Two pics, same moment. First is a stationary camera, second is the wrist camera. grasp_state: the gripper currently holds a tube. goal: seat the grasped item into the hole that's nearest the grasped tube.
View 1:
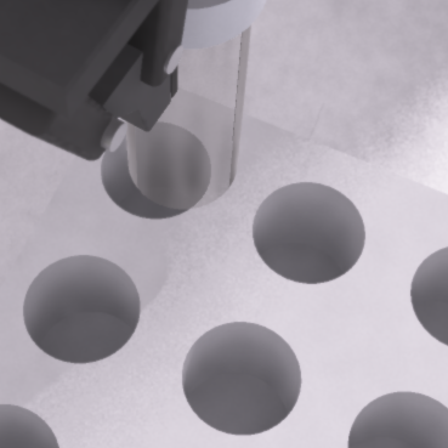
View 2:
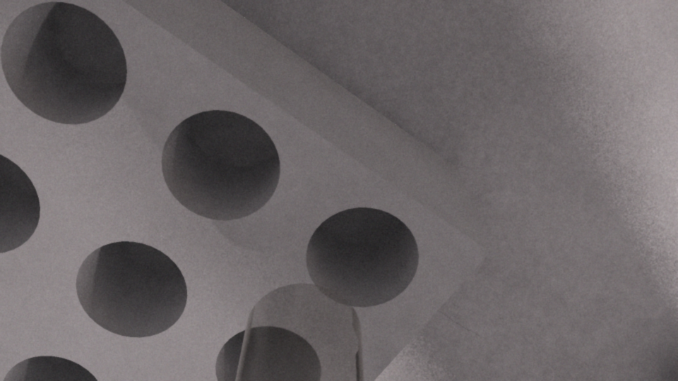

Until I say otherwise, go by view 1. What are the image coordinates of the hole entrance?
(156,169)

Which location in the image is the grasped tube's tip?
(183,162)

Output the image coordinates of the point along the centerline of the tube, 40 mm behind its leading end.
(185,48)

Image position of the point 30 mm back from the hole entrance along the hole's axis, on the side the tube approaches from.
(154,96)

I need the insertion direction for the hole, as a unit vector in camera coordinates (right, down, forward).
[-0.02, 0.45, 0.89]

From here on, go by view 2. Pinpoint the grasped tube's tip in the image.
(303,330)

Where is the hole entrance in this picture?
(362,258)

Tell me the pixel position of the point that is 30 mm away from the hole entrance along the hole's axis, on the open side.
(367,338)

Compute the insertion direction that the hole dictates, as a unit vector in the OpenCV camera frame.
[0.00, -0.39, 0.92]

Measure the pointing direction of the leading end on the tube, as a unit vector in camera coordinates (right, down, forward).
[0.00, -0.39, 0.92]

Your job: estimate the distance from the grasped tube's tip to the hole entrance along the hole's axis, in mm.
22 mm

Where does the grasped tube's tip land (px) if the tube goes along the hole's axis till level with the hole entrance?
(308,272)

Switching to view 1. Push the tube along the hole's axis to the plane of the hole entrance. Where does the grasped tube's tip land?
(182,213)

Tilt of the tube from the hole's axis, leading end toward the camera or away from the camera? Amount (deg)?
0°

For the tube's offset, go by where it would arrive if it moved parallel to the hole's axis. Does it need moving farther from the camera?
Yes.

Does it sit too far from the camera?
No.

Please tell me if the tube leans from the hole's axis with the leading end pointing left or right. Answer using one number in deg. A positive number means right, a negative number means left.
0

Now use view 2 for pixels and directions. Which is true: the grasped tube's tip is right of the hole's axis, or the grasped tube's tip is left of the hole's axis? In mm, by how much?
left, 12 mm

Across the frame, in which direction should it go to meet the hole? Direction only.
right
